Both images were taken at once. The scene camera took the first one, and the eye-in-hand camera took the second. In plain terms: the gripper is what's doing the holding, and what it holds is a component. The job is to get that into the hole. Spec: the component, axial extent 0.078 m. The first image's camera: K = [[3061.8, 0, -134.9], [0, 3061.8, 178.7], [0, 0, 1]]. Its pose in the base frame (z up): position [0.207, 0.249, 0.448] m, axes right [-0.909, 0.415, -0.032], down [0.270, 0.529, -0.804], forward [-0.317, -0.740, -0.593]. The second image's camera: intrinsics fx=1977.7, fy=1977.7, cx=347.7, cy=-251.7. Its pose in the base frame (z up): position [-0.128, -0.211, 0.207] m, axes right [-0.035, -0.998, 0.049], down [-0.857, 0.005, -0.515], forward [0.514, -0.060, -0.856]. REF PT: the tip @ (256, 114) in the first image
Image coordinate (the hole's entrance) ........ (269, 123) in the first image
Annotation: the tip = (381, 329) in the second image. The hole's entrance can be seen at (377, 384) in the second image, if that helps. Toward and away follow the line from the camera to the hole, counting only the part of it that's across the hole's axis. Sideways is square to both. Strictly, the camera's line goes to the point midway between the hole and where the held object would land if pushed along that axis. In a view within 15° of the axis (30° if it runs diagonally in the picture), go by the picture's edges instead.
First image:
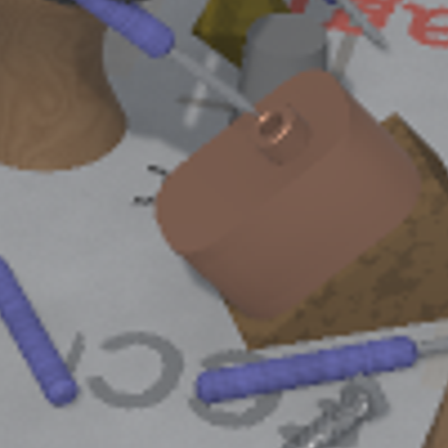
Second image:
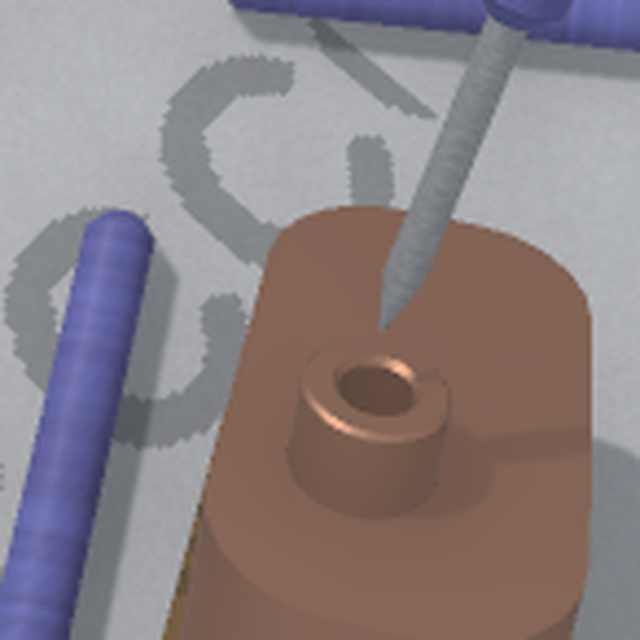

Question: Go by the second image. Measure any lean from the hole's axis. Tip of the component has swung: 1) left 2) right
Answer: 1
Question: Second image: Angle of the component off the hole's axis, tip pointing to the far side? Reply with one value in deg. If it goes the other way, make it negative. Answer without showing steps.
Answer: -10
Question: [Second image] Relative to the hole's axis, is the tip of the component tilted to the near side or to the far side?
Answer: Near side
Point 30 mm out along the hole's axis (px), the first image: (191, 47)
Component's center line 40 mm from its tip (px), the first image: (122, 14)
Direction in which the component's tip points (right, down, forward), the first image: [0.77, 0.53, 0.35]
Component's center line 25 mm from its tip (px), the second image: (502, 38)
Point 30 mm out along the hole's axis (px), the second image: (445, 43)
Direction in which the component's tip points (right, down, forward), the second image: [-0.35, 0.91, 0.20]
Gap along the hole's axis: 4.7 mm
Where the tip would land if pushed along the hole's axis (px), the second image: (371, 379)
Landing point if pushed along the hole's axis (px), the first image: (268, 126)
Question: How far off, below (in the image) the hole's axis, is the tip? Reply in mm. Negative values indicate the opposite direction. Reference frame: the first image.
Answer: 0.6
